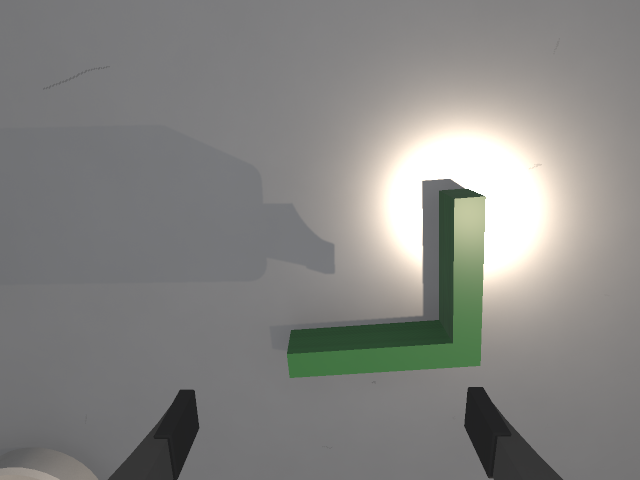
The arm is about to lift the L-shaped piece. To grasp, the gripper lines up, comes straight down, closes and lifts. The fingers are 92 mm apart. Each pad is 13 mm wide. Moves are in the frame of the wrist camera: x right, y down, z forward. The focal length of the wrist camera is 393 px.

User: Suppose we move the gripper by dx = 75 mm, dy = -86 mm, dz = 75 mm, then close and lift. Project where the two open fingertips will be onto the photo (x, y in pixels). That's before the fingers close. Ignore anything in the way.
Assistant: (381, 188) and (555, 185)

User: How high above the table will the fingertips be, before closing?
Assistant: 13 mm

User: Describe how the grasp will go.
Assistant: It's held firmly, and lifts cleanly.

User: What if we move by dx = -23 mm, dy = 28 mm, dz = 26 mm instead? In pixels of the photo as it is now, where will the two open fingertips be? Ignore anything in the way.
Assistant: (161, 449) and (385, 447)

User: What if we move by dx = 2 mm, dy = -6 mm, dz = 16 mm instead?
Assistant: (216, 375) and (455, 373)

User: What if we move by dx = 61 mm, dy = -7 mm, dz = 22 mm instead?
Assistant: (365, 369) and (597, 366)

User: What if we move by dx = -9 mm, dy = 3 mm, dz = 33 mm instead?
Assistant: (201, 383) and (416, 381)

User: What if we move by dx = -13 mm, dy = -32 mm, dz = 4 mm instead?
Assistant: (166, 312) and (425, 309)

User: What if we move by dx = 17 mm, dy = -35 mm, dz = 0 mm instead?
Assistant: (246, 306) and (514, 303)

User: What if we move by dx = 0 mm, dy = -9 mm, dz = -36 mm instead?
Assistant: (153, 434) and (518, 432)

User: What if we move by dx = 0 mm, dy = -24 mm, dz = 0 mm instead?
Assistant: (197, 340) and (465, 337)
